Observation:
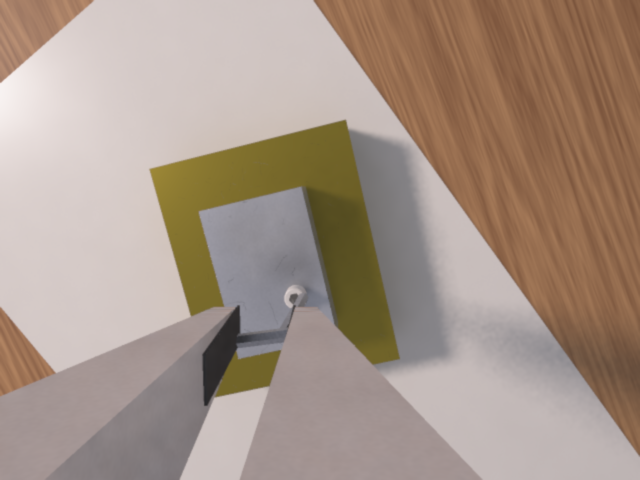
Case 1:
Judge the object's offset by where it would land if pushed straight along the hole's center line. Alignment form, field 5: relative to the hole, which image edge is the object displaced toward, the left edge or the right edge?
Right edge

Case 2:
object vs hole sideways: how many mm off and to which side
2.7 mm, right

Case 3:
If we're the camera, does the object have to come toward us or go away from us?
away from us

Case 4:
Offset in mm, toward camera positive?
1.9 mm

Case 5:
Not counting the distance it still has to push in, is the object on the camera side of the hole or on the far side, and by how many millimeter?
On the camera side, 1.9 mm.

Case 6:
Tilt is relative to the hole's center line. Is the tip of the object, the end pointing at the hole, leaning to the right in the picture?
Yes

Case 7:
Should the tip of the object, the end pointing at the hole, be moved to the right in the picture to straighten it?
No

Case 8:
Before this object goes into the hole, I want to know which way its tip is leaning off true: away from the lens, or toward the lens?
Toward the lens

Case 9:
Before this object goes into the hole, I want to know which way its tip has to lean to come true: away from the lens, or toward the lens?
Away from the lens
